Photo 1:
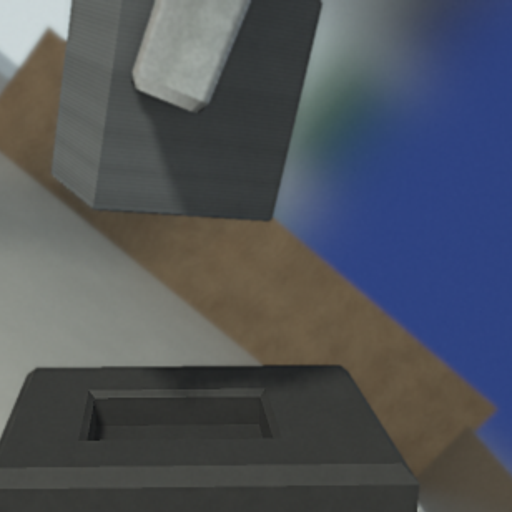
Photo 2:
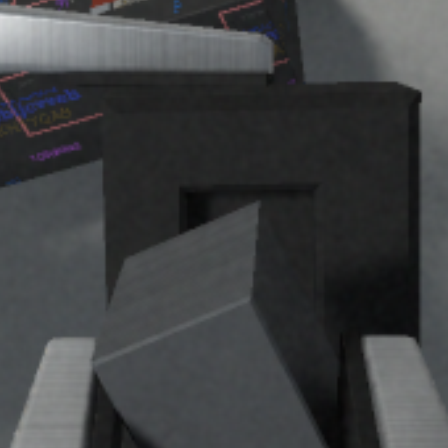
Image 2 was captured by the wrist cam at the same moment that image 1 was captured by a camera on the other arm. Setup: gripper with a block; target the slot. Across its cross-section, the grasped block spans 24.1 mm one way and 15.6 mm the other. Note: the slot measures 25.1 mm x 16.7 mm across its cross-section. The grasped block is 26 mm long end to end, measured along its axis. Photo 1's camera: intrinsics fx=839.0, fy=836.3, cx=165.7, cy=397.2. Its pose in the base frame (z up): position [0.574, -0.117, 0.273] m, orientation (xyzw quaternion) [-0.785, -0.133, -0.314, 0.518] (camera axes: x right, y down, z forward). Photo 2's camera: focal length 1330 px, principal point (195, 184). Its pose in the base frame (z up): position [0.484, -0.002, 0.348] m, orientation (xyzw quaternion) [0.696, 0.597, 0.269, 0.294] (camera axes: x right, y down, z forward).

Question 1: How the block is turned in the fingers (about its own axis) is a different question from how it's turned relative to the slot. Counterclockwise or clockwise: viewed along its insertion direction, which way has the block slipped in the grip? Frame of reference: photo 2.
It has slipped counterclockwise in the grip.

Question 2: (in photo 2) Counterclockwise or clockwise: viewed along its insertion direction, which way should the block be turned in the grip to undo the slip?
It should be turned clockwise in the grip.

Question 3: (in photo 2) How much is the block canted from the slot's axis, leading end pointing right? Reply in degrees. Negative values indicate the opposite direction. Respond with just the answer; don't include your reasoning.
4

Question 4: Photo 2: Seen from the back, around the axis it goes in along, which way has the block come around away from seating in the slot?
Counterclockwise

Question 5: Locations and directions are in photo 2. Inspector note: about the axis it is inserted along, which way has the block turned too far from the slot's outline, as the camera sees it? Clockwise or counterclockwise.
counterclockwise

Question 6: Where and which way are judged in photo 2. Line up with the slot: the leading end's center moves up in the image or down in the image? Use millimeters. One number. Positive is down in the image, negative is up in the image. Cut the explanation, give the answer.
2.3

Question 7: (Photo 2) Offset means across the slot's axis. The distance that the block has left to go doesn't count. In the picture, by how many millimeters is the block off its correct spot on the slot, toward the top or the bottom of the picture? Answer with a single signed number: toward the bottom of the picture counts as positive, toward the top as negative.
-2.3 mm

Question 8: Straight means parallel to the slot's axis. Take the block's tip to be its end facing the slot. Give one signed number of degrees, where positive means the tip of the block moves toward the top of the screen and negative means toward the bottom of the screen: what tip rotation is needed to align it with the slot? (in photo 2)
-10

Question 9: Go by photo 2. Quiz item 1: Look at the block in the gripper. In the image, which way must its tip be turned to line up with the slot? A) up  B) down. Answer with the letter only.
B

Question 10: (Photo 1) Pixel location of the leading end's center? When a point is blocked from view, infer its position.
(160, 199)

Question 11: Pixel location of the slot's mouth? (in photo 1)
(178, 412)

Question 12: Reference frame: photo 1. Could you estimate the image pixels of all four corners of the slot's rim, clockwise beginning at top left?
(94, 392), (260, 390), (274, 435), (86, 437)

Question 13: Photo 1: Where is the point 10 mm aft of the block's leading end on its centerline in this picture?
(174, 118)

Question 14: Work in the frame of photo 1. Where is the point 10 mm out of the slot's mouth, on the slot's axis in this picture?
(178, 345)

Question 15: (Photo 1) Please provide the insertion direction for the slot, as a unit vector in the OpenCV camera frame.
[0.01, 0.93, 0.37]

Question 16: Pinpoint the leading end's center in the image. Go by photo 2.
(240, 325)

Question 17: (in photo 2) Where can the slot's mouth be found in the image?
(252, 287)

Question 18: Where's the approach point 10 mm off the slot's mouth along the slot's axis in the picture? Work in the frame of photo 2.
(255, 304)

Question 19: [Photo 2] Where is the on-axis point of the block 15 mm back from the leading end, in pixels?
(234, 389)

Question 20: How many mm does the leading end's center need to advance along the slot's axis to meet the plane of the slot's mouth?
30.3 mm

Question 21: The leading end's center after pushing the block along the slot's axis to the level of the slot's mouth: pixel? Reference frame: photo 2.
(233, 270)

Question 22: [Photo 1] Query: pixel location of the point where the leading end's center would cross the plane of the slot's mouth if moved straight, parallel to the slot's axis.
(162, 419)

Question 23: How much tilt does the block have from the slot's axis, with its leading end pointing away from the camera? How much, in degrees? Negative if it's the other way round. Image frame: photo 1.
4

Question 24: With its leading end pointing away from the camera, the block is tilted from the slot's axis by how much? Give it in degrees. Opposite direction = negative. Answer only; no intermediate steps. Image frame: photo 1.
4
